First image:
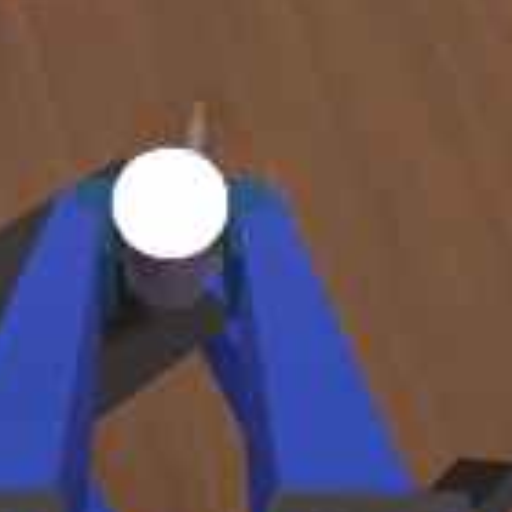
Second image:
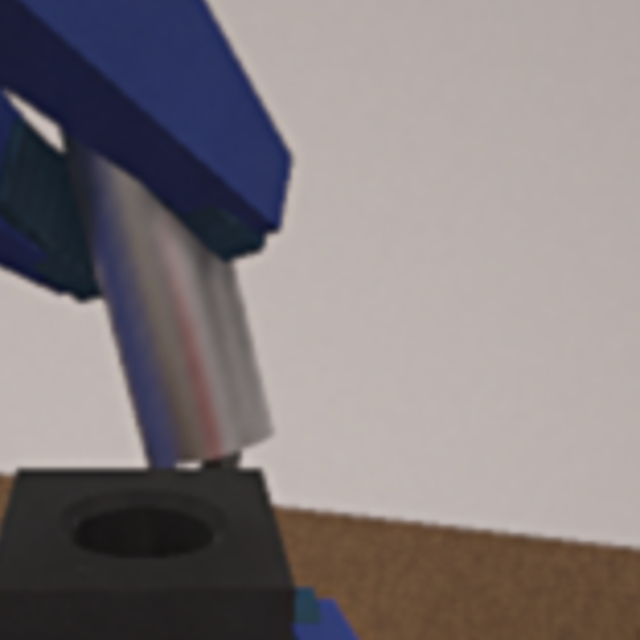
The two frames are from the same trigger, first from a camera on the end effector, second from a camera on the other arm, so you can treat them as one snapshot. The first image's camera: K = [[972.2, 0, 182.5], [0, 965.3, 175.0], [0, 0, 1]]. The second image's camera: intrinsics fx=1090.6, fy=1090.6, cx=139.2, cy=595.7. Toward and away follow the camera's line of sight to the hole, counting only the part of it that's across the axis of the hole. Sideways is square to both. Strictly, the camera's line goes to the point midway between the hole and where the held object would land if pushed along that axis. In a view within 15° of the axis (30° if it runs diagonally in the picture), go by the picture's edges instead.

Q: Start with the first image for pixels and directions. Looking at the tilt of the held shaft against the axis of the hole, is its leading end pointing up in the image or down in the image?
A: down
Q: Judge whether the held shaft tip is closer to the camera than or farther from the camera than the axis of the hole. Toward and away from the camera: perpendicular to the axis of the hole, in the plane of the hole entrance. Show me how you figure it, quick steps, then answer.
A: The first image: leading end at (170, 265), hole at (108, 287)
The second image: leading end at (210, 448), hole at (142, 521)
Let g be the gap along the axis, d the offset away from the first image's camera, and s the offset downward in the first image
s ≈ 2.5 mm
In the first image it looks 11.9 mm out along the axis: 0.32 g + 0.95 d - 0.02 s = 11.9
In the second image it looks 9.3 mm out along the axis: 0.92 g - 0.01 d - 0.4 s = 9.3
Solving: g = 11.3 mm, d = 8.8 mm
So: farther
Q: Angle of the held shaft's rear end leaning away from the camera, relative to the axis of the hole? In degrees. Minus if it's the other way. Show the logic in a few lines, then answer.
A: Leading end at (170, 265)
30 mm back along its center line: (170, 223)
If it were straight, that would be at (231, 228)
The difference has a component of 45.2 px closer to the camera
At about 5.65 px/mm, that's 45.2 / 5.65 = 8.0 mm
Its rear end leans asin(8.0 / 30) = 15° that way, so its leading end points farther from the camera
So: -15
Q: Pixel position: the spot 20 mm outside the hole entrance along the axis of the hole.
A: (139, 267)
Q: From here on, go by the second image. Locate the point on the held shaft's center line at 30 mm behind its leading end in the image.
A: (150, 209)
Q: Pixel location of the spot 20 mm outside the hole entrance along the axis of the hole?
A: (142, 376)
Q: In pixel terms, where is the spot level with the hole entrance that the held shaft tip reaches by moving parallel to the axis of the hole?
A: (207, 530)
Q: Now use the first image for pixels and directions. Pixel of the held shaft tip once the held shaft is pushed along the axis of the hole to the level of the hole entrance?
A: (151, 276)
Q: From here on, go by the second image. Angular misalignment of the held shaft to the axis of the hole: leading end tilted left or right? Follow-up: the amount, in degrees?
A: right, 15°
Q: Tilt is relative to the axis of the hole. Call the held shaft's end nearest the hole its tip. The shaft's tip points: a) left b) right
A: b
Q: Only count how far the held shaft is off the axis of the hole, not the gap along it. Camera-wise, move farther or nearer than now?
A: Farther
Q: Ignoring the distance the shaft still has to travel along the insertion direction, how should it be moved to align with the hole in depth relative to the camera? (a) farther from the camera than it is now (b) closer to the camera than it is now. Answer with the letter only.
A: a
